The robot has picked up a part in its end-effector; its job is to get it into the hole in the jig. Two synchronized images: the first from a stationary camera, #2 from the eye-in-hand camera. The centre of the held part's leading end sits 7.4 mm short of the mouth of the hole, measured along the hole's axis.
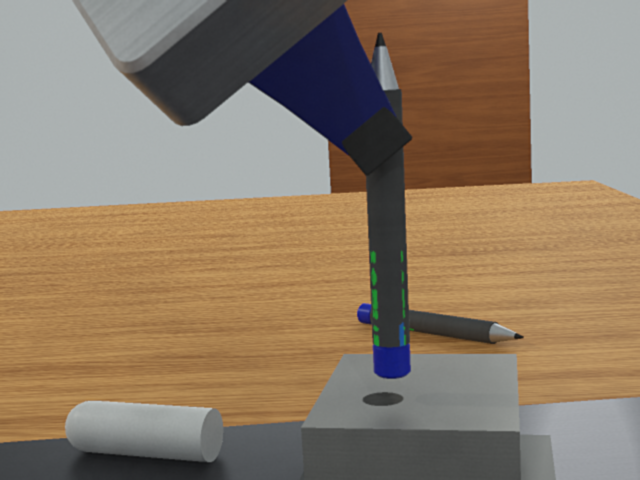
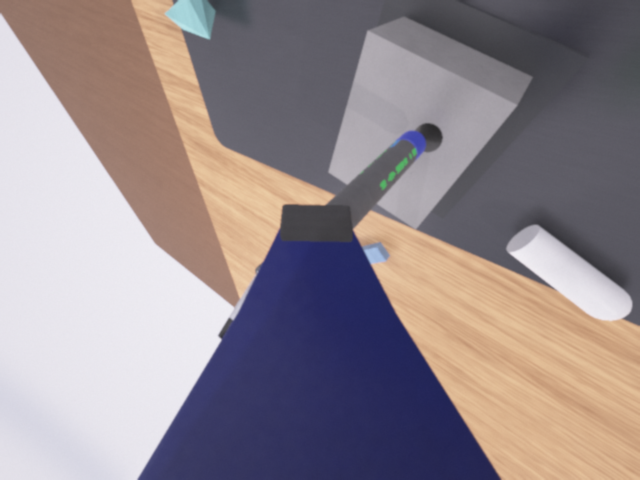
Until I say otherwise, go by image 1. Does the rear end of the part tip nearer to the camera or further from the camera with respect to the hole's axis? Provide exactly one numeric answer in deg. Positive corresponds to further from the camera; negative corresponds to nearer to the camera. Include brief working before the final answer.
If it were straight, the part would be seen about 72° from end-on
It's seen about 72° from end-on
Its rear end leans 72 - 72 = 0°
Answer: 0
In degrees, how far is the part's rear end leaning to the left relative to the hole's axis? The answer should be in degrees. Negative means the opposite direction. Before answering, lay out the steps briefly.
Leading end at (392, 374)
50 mm back along its center line: (386, 204)
If it were straight, that would be at (384, 204)
The difference has a component of 1.6 px to the right
At about 3.54 px/mm, that's 1.6 / 3.54 = 0.5 mm
Its rear end leans asin(0.5 / 50) = 1° that way, so its leading end points to the left
Answer: -1
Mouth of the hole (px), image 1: (382, 399)
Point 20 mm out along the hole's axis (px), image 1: (379, 332)
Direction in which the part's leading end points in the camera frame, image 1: [0.05, 0.98, 0.17]
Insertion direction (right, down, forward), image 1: [0.06, 0.99, 0.16]
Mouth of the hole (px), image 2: (427, 138)
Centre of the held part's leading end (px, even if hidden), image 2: (413, 143)
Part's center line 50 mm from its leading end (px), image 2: (345, 210)
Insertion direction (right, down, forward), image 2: [0.58, -0.61, 0.54]
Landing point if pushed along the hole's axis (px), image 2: (420, 135)
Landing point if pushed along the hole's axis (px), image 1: (393, 398)
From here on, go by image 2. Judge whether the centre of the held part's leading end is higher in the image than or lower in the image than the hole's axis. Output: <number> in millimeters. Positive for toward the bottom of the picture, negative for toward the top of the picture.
0.0
